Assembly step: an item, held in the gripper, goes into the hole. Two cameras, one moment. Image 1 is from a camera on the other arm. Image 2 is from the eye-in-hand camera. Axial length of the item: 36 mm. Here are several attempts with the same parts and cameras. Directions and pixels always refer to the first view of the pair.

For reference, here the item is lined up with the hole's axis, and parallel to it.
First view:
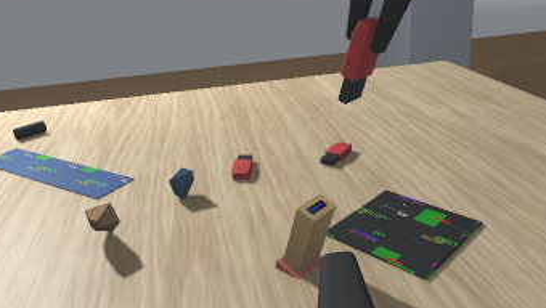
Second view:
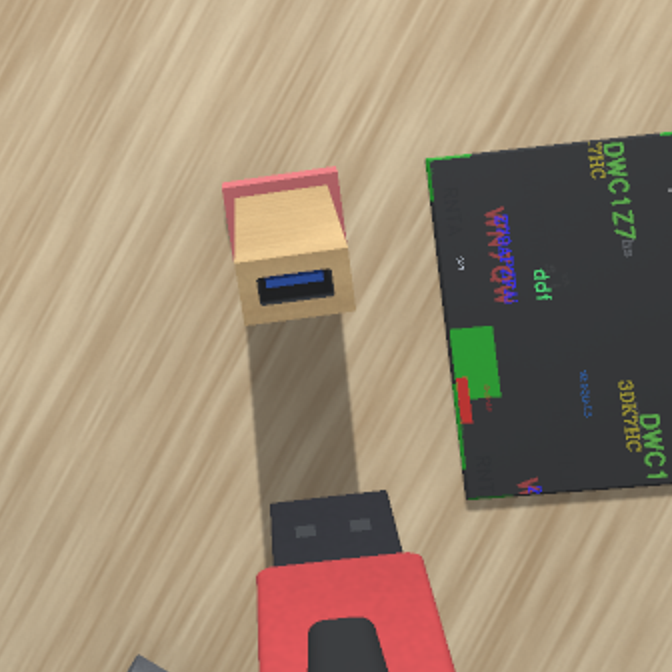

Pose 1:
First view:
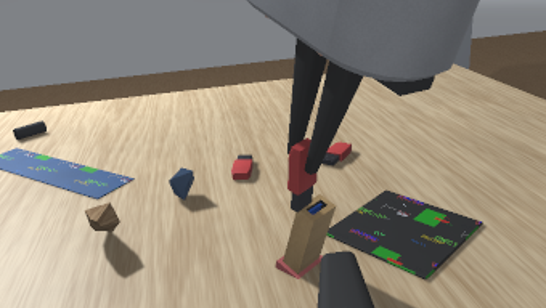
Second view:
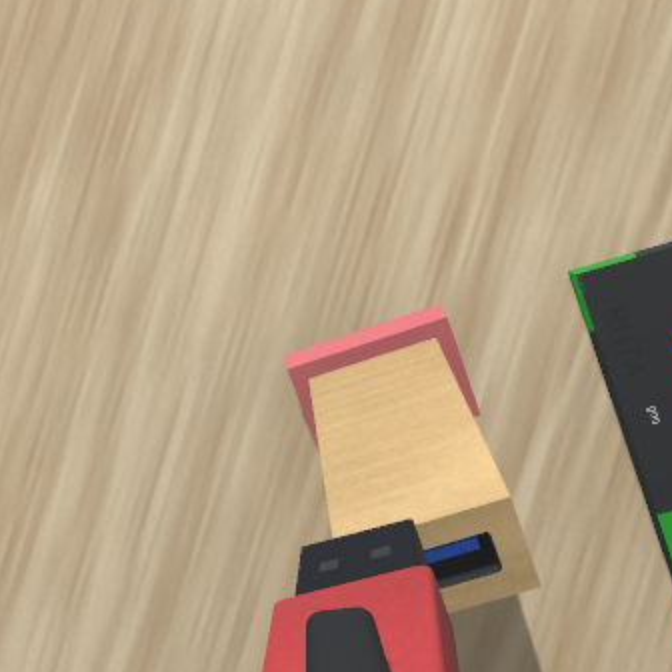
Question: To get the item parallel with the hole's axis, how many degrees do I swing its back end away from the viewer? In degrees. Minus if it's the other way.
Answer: -1
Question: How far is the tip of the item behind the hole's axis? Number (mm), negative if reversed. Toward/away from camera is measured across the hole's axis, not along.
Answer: -3.3
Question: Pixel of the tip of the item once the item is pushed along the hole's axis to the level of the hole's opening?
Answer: (301, 206)
